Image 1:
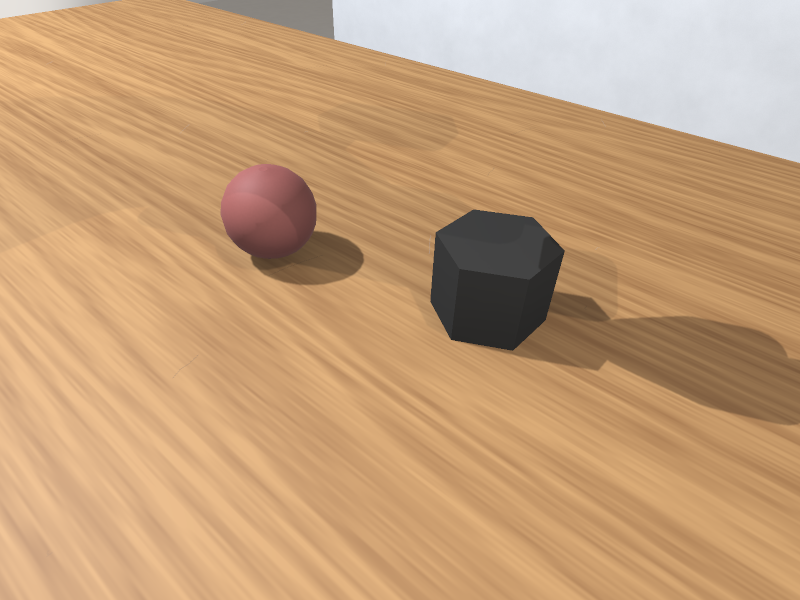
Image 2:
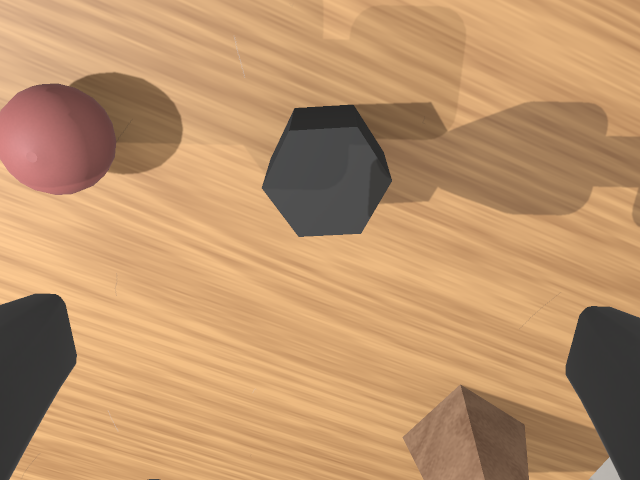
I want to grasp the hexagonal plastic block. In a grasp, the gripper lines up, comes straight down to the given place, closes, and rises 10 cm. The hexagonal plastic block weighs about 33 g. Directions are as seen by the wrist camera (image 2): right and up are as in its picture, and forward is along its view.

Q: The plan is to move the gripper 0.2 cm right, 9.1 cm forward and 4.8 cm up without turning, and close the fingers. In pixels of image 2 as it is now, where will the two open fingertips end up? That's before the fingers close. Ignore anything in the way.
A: [187, 159] and [462, 165]

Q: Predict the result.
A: It's held firmly, and lifts cleanly.
